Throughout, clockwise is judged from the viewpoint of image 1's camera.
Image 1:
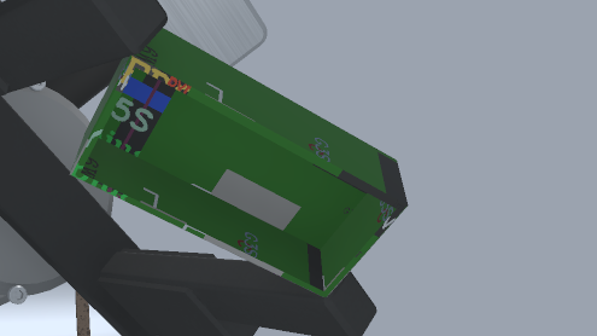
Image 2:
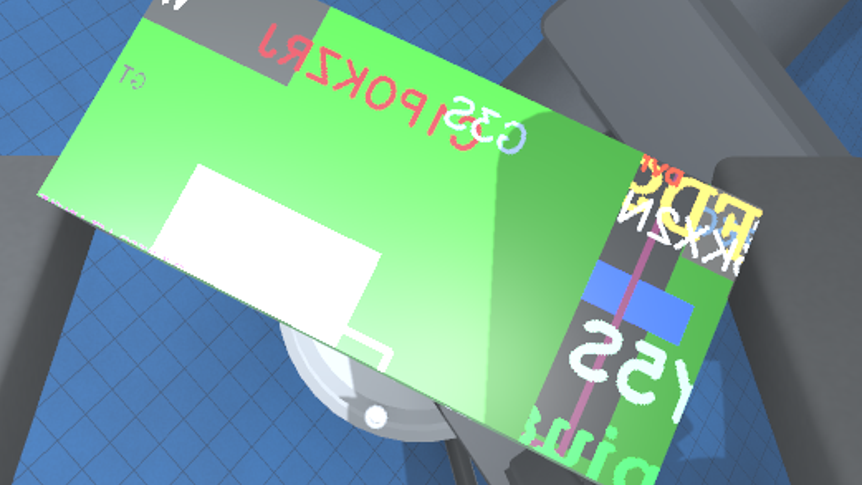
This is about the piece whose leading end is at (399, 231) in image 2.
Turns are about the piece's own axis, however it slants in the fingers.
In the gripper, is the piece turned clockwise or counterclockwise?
counterclockwise
